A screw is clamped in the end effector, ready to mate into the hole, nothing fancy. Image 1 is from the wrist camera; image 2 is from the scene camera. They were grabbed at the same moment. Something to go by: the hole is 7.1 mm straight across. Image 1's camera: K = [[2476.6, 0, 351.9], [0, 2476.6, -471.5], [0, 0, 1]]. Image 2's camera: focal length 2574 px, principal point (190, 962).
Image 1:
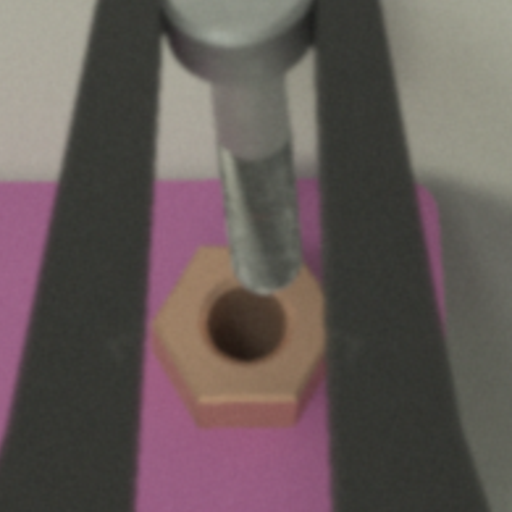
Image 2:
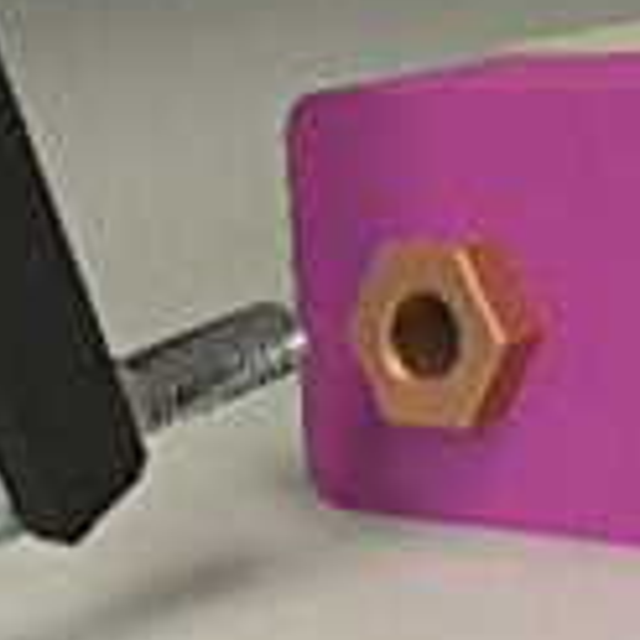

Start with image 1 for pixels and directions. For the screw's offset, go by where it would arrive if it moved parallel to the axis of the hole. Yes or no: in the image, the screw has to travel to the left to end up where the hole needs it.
Yes
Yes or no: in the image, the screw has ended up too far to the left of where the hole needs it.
No
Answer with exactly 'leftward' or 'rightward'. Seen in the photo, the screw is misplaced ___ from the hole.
rightward
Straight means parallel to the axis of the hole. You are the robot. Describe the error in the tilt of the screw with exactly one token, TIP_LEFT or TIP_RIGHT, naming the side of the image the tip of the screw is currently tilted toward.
TIP_RIGHT
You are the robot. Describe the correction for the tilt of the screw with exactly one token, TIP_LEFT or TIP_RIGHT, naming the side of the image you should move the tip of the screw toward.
TIP_LEFT
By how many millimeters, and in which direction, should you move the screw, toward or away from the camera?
3 mm away from the camera
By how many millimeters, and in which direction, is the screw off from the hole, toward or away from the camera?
3 mm toward the camera
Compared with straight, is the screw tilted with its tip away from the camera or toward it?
It's tilted with its tip toward the camera.
